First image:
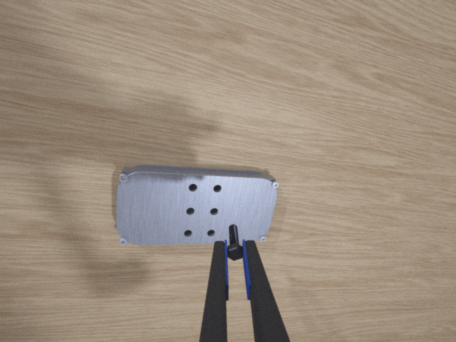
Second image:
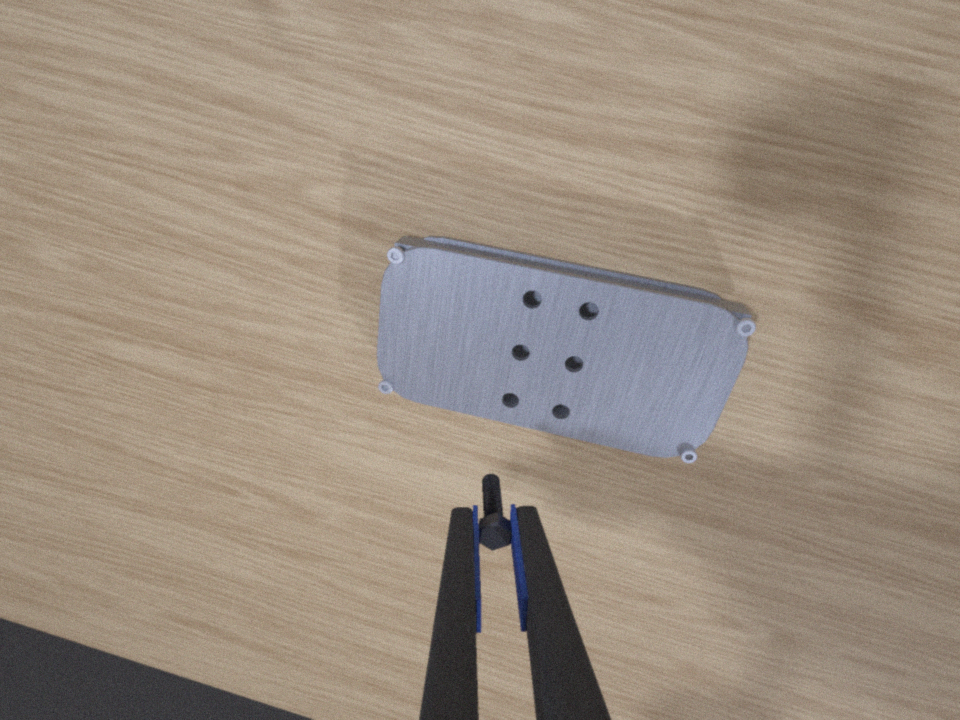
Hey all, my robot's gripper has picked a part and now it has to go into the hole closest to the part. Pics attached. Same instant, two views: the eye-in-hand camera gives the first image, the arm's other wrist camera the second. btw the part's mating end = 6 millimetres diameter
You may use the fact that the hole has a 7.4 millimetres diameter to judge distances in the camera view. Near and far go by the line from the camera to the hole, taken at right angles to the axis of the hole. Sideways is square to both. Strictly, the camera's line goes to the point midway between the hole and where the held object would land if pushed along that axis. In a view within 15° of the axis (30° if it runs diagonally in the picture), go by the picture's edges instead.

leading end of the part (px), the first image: (233, 227)
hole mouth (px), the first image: (217, 188)
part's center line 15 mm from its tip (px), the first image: (234, 242)
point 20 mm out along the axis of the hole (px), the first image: (222, 199)
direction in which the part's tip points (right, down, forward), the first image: [-0.03, -0.41, 0.91]
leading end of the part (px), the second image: (490, 480)
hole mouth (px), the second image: (510, 400)
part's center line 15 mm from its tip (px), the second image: (493, 511)
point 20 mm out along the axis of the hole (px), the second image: (504, 427)
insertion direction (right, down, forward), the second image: [0.17, -0.45, 0.88]
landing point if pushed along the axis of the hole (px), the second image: (511, 393)
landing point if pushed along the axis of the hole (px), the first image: (217, 192)

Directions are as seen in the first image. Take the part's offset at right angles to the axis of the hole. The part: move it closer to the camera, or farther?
Closer

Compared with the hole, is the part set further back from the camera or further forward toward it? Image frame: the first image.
Further back

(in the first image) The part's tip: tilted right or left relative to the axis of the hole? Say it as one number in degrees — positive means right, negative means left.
12

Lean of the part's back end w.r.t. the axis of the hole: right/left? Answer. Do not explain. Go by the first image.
left
